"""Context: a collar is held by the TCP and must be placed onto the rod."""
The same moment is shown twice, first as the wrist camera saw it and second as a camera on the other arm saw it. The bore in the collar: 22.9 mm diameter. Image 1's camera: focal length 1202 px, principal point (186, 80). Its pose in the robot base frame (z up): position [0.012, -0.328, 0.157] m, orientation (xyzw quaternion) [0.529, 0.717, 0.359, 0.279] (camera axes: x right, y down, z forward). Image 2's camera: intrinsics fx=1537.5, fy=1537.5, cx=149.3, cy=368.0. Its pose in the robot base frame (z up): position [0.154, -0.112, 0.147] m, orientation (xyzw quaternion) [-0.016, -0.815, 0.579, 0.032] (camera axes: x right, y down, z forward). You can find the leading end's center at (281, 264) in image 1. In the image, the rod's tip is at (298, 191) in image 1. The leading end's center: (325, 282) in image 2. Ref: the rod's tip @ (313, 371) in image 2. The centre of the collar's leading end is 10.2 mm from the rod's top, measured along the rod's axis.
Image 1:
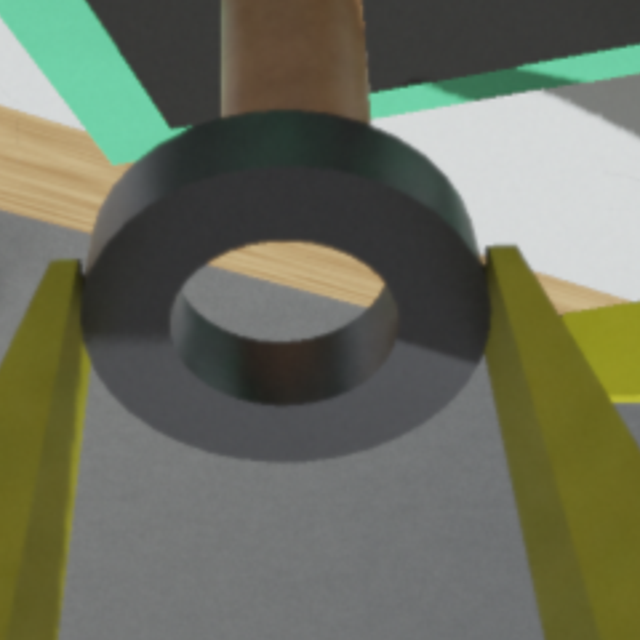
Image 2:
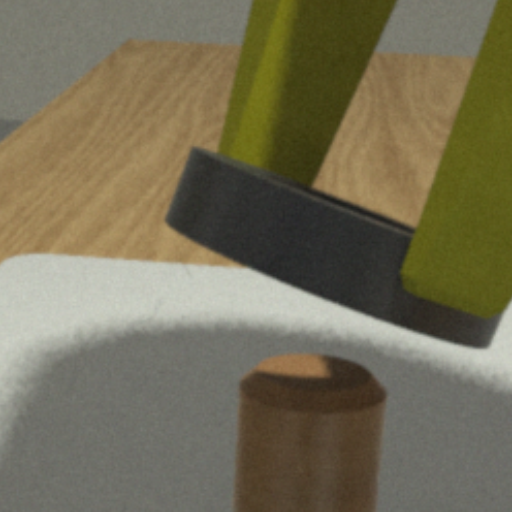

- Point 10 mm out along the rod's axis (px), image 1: (301, 271)
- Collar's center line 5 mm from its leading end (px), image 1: (282, 297)
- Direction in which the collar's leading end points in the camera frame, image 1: [0.04, -0.55, 0.83]
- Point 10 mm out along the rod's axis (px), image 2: (319, 291)
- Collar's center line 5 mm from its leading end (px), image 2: (340, 243)
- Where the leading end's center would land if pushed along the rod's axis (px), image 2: (319, 364)
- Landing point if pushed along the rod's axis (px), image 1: (278, 182)
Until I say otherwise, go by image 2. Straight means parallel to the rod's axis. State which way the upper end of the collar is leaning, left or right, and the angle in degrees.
Right, 18 degrees
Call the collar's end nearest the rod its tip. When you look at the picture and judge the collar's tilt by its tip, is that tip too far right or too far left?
The tip is too far left.
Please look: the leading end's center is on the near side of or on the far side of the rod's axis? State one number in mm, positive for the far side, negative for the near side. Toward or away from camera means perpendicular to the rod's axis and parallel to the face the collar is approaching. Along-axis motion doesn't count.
3.0
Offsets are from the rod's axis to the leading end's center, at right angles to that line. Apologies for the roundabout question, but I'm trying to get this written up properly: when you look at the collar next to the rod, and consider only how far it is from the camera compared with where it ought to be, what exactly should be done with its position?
Move it closer to the camera
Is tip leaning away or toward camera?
toward
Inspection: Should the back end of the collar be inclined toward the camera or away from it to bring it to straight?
The back end should be inclined 11° toward the camera.
